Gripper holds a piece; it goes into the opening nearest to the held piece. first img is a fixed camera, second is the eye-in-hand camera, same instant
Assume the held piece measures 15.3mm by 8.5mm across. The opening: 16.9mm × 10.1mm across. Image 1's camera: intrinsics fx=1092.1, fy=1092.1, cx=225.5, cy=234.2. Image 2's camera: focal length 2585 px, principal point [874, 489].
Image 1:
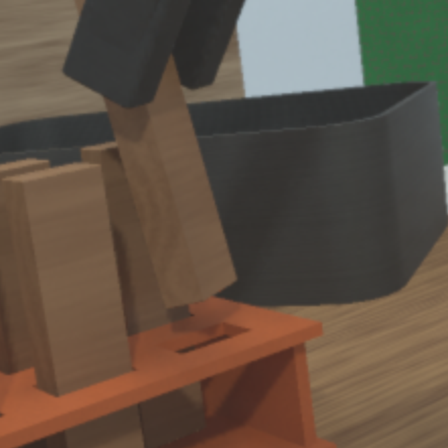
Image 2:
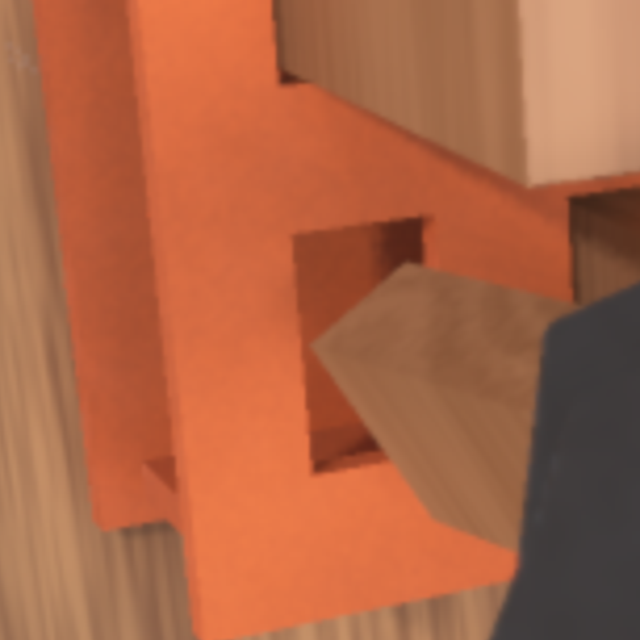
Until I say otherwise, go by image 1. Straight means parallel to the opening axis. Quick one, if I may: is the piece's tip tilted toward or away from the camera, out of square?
Toward
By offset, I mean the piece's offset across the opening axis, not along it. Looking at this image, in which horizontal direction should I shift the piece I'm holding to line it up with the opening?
To the left.
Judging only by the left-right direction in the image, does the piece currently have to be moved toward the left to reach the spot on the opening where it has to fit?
Yes
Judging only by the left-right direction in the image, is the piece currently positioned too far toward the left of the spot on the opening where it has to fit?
No
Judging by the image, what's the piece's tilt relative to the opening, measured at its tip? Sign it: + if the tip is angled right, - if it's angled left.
8°
